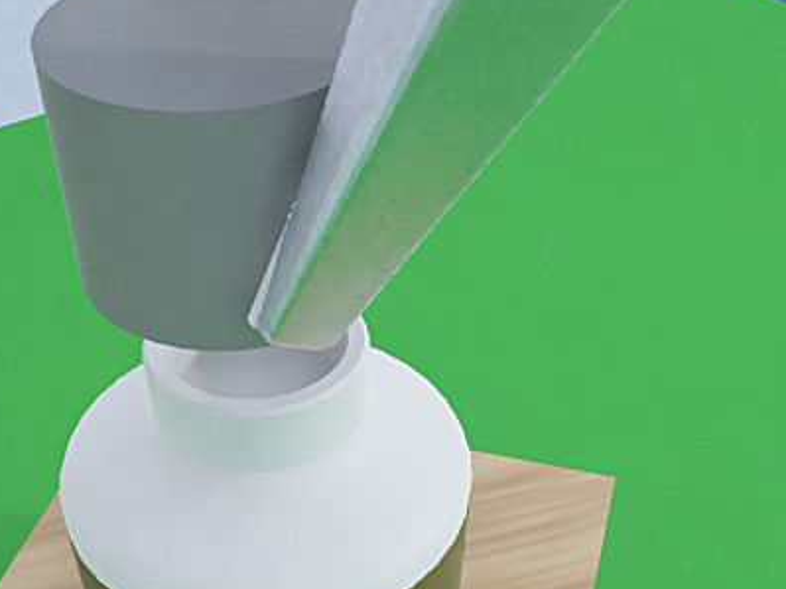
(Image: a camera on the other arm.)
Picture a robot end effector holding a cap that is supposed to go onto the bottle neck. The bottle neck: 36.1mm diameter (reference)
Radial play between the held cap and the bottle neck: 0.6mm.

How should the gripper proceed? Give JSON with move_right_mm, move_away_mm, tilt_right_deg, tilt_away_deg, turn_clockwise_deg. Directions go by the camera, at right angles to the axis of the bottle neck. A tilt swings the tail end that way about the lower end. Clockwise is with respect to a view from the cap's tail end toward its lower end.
{"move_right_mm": 2.3, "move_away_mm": 13.5, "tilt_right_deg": 0, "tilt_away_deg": 0, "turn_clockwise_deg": 0}
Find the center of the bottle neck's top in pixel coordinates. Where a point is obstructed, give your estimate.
(255, 338)
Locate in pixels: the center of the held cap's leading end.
(232, 258)
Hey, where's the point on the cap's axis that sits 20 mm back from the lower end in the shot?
(219, 116)
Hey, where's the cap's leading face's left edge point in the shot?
(81, 269)
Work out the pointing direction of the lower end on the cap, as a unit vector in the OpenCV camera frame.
[0.03, 0.66, 0.75]
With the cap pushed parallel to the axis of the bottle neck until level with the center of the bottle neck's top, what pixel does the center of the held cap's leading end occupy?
(245, 394)
